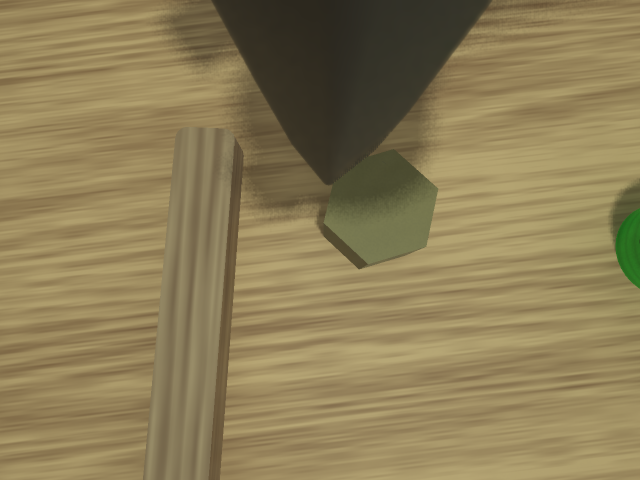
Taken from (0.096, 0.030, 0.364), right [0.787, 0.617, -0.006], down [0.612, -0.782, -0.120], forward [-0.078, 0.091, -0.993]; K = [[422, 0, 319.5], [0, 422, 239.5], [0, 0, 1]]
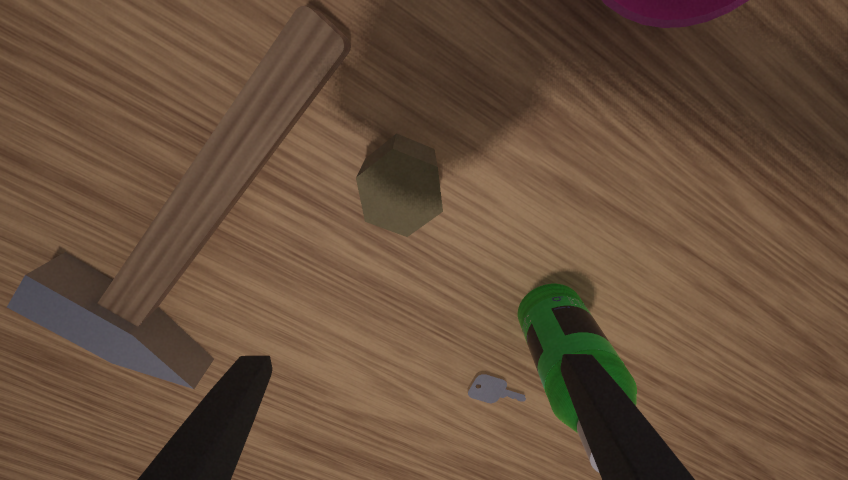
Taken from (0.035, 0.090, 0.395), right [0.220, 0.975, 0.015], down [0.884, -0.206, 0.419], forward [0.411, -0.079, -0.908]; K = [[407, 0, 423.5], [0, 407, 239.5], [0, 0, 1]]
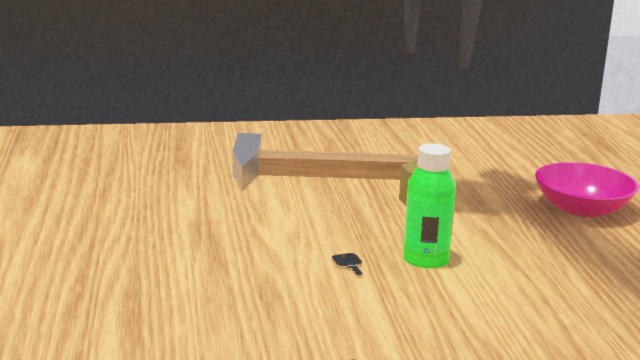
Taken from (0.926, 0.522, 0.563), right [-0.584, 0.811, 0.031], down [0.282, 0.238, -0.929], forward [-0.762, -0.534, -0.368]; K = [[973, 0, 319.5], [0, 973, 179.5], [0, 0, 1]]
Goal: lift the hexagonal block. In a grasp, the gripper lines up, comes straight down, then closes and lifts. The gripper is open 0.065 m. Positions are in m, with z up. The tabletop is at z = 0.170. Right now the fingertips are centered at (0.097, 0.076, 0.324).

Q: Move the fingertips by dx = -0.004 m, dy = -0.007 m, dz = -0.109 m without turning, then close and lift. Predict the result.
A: The fingers miss it, and close on air.

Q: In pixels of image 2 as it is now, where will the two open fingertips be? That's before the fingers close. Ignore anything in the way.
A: (330, 196) and (469, 196)

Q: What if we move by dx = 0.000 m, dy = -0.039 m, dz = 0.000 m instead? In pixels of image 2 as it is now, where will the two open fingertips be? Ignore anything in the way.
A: (109, 394) and (392, 392)

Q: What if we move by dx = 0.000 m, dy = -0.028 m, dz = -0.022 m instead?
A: (204, 324) and (437, 324)
